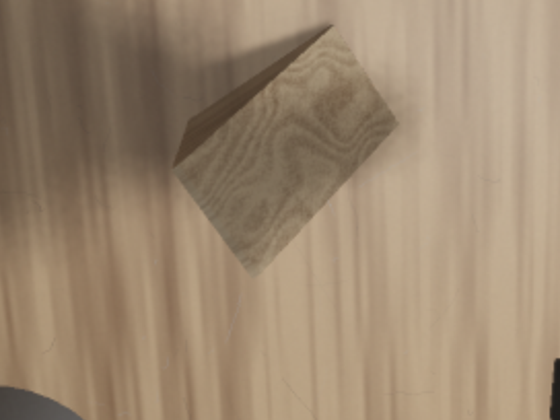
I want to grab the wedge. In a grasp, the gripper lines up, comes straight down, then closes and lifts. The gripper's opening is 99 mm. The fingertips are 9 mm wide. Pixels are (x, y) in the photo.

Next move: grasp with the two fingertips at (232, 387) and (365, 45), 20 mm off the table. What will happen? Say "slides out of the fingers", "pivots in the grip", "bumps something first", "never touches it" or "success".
slides out of the fingers
